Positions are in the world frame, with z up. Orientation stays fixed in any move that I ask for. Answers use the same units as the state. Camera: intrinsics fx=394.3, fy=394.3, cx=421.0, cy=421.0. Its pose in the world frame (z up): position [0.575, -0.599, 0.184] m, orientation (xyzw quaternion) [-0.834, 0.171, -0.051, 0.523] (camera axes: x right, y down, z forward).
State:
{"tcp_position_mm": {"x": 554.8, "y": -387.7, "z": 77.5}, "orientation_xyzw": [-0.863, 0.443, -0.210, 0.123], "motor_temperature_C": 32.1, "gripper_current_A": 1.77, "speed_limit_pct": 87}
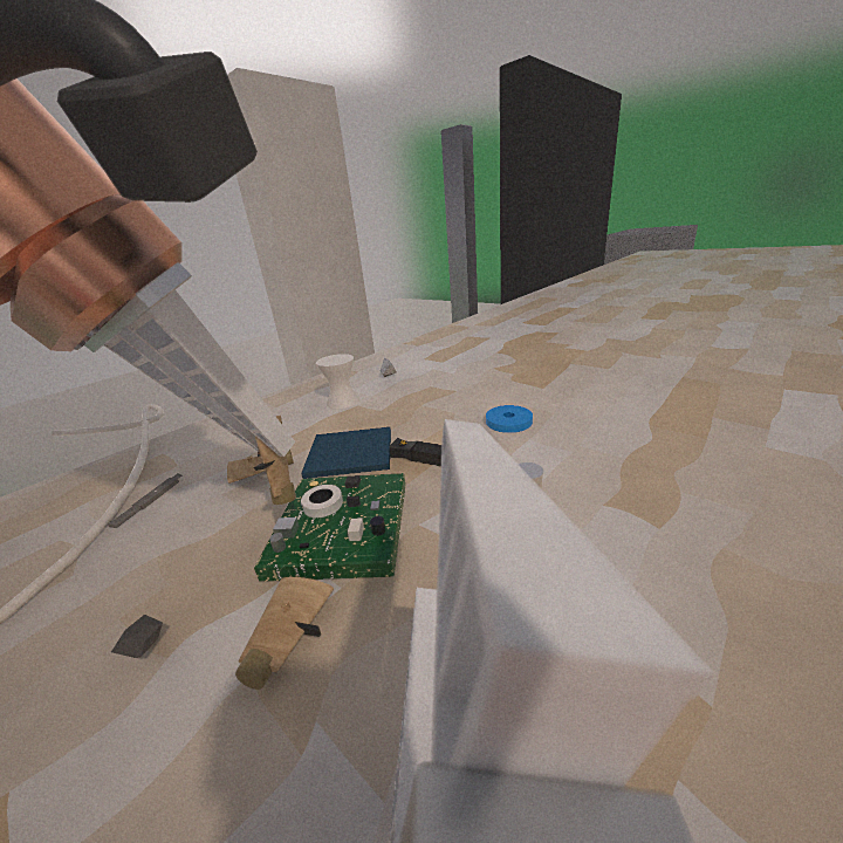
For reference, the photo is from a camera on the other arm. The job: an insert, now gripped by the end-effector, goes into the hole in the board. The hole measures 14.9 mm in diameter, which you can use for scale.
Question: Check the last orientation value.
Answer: [-0.863, 0.443, -0.210, 0.123]
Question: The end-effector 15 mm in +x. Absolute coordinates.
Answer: {"x": 569.8, "y": -387.7, "z": 77.5}
